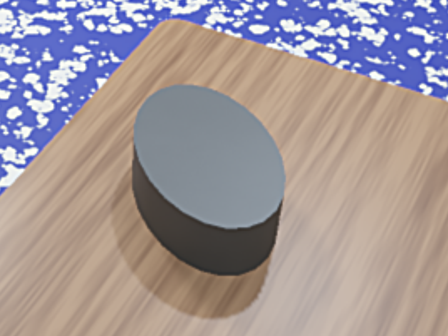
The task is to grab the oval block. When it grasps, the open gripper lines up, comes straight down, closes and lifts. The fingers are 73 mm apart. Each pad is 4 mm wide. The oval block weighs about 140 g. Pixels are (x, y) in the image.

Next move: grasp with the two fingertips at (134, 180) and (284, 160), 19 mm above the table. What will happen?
It's held firmly, and lifts cleanly.
